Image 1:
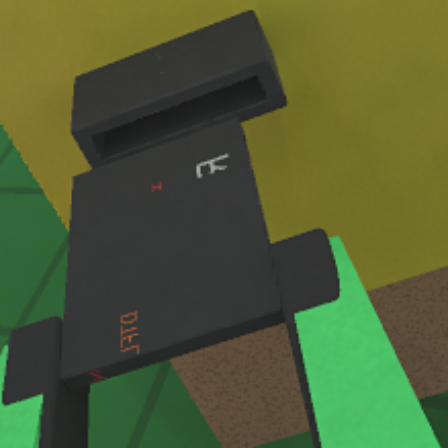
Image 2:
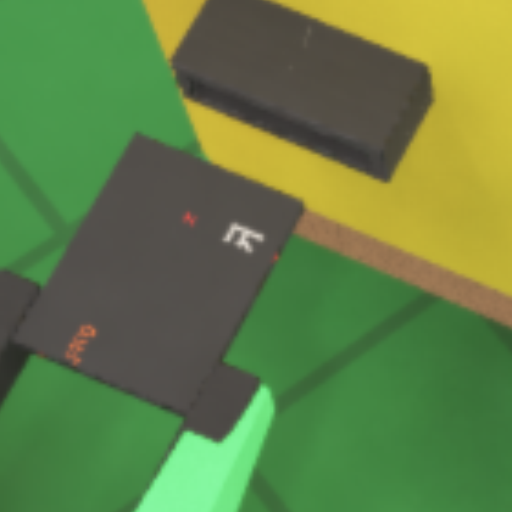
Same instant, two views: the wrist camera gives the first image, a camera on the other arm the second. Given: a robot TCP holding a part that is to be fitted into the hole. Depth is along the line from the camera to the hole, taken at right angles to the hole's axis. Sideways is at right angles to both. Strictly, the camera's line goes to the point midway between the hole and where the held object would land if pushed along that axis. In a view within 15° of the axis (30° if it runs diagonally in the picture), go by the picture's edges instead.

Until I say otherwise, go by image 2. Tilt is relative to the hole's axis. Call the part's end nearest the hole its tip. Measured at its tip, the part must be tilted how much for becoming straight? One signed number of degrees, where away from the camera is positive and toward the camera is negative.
-2.2°

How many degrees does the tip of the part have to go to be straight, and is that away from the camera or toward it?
2.2°, toward the camera

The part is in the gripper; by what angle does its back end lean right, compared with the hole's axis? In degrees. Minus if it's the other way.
0.5

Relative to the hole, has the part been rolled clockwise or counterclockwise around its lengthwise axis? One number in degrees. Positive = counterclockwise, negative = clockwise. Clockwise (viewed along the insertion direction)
-1.1

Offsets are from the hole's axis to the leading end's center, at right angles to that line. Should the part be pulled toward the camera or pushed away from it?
pushed

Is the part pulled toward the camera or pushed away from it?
pulled

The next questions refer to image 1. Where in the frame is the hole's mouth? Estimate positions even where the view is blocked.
(178, 119)

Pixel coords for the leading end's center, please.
(157, 152)

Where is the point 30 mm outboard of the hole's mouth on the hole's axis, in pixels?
(194, 280)

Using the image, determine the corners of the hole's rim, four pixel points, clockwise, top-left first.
(90, 138), (256, 76), (267, 100), (103, 159)

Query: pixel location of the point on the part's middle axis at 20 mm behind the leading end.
(165, 262)

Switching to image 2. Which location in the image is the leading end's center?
(221, 169)

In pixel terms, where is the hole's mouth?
(278, 124)

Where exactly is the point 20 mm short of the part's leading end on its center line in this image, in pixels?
(147, 299)

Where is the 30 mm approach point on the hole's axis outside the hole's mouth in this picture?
(168, 315)

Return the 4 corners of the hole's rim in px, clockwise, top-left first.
(186, 78), (366, 153), (370, 170), (193, 95)

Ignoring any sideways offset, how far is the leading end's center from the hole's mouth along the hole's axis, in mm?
10.4 mm

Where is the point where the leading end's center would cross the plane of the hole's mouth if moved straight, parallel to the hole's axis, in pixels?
(259, 103)

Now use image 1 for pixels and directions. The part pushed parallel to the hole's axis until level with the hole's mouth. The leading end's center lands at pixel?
(154, 105)
